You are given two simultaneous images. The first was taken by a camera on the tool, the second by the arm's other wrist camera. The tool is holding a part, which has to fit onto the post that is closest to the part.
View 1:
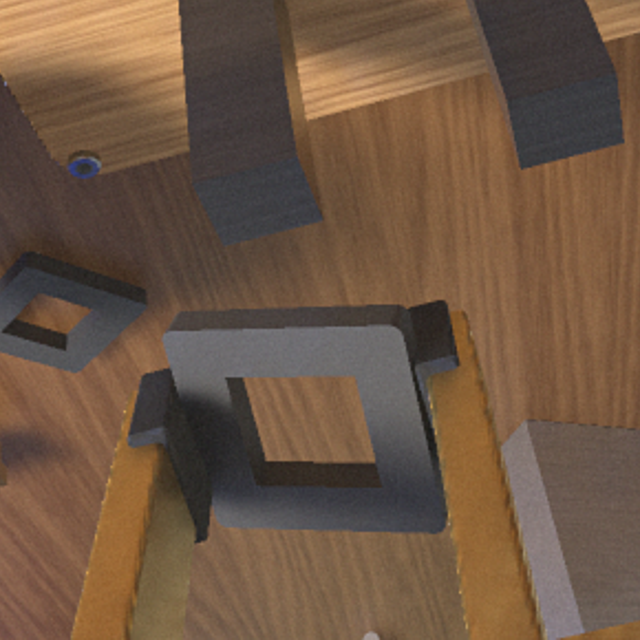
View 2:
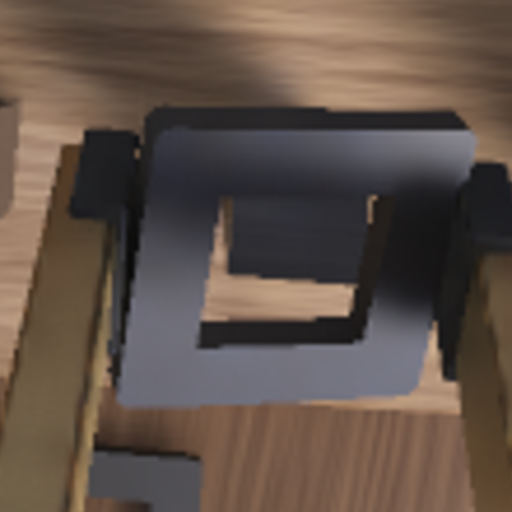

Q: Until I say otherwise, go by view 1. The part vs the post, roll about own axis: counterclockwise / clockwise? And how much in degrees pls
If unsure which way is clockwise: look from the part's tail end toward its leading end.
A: 0°
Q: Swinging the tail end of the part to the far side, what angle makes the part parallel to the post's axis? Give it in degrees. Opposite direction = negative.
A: 22
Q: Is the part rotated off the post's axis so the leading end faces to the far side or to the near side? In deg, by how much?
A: far side, 22°
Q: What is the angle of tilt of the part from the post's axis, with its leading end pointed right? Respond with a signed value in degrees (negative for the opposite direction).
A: 21
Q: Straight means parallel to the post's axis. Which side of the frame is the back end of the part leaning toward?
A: Left
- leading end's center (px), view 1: (313, 408)
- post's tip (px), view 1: (259, 203)
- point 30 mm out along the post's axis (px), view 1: (281, 384)
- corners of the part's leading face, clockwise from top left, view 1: (173, 309), (408, 302), (453, 507), (229, 502)
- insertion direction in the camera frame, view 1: [-0.12, -0.69, 0.72]
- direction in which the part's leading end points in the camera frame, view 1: [0.26, -0.39, 0.88]
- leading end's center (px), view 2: (281, 247)
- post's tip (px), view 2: (300, 214)
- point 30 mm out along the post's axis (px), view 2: (316, 245)
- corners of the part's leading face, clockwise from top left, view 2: (145, 103), (461, 107), (400, 369), (105, 379)
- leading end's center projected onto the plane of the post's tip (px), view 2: (269, 211)
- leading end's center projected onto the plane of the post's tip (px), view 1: (283, 197)
